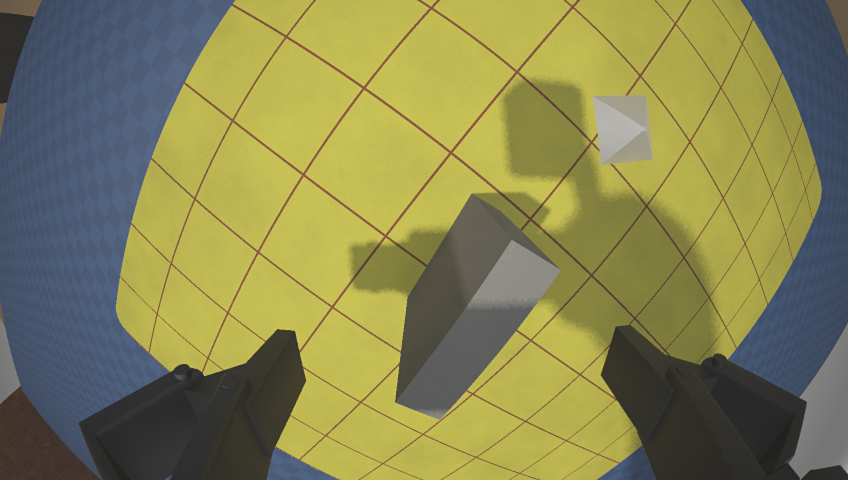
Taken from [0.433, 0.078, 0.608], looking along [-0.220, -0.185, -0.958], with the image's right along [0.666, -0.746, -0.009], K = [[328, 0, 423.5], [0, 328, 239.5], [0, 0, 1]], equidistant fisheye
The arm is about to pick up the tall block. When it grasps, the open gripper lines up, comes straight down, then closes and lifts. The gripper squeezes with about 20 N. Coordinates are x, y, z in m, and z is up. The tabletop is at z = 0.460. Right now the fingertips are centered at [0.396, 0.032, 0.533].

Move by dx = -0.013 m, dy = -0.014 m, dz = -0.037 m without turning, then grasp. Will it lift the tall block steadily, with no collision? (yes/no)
yes

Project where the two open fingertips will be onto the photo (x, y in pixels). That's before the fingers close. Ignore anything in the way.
[341, 343] and [562, 340]

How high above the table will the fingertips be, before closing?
0.036 m

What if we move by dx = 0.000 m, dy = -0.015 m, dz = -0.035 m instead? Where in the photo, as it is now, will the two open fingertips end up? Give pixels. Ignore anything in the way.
[359, 326] and [587, 321]

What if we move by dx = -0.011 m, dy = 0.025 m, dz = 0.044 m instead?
[135, 421] and [597, 464]
